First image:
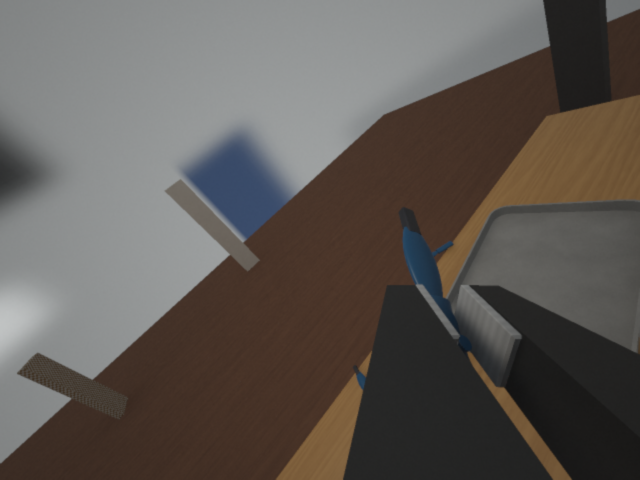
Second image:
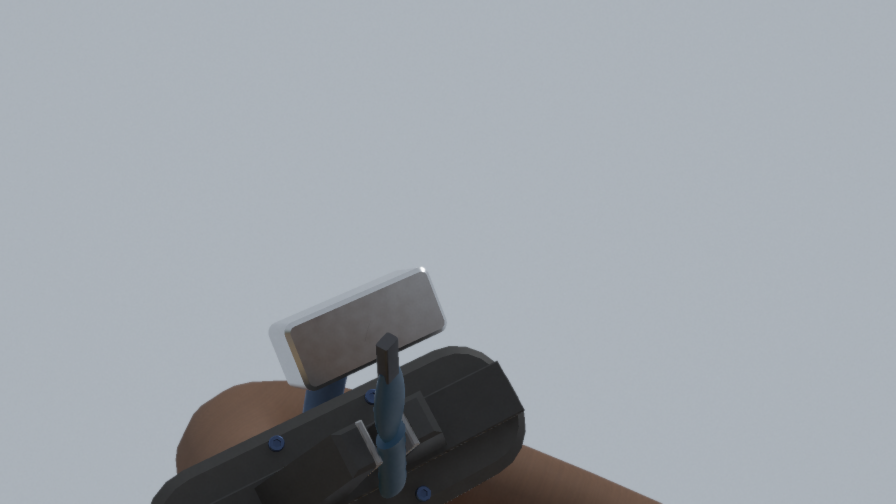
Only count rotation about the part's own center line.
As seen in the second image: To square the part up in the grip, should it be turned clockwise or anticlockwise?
Clockwise
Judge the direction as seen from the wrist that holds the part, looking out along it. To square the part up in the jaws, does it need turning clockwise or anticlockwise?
Anticlockwise
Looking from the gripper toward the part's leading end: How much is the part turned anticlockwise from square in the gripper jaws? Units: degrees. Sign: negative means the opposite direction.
-22
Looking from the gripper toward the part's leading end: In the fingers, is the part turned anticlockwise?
No
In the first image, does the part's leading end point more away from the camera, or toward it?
Away
